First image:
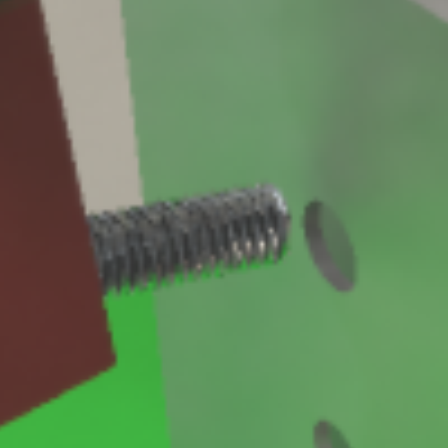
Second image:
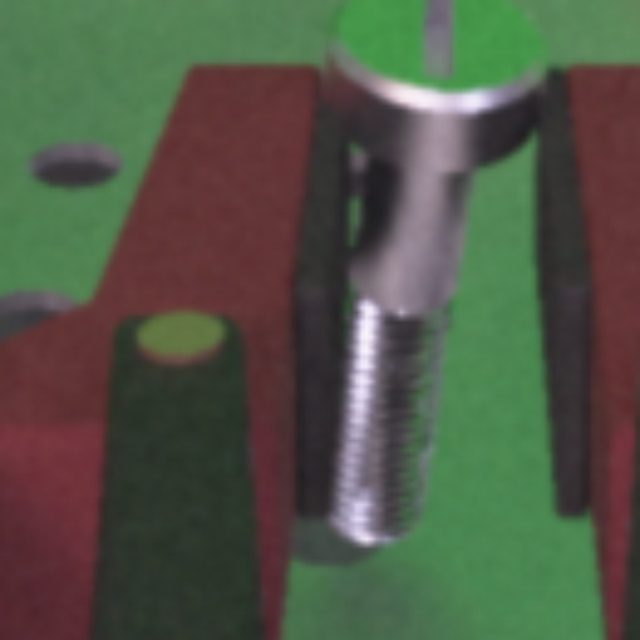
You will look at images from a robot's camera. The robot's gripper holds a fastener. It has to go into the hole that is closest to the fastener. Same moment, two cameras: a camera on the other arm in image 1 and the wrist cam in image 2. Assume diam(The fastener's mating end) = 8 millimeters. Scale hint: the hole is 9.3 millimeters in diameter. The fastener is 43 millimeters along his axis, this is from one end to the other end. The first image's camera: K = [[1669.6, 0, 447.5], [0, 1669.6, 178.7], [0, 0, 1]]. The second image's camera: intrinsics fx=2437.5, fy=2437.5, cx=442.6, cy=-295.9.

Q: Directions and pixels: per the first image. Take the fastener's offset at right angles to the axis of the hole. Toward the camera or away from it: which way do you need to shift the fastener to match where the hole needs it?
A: Toward
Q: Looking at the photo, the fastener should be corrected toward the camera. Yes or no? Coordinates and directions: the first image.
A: Yes
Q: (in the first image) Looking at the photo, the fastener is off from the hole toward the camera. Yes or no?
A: No
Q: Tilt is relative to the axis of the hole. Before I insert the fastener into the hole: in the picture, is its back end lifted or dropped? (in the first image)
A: Lifted
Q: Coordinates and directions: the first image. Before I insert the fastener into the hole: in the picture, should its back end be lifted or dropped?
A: Dropped
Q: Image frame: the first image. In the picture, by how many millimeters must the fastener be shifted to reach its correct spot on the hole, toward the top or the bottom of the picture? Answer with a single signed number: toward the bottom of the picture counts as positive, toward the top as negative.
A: +4.1 mm
